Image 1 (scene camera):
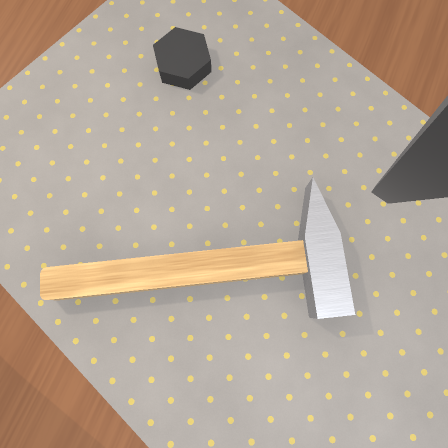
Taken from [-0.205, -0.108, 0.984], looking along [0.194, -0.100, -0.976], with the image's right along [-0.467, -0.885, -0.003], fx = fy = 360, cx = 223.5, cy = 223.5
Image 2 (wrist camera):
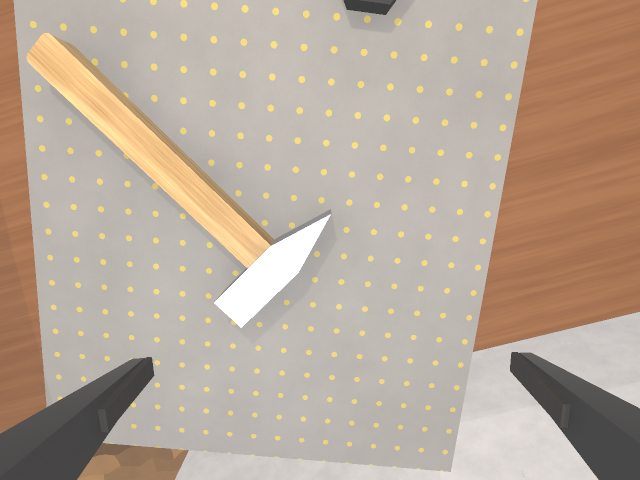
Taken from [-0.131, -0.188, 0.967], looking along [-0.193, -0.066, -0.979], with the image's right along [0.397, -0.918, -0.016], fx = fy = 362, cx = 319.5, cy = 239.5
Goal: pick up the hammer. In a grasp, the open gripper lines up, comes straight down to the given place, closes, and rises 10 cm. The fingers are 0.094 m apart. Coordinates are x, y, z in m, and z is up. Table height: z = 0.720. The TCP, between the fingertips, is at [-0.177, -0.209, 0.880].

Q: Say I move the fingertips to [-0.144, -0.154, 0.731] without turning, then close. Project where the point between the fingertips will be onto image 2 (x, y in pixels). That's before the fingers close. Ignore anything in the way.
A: [269, 163]

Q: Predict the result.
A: A finger hits the hammer on the way in.
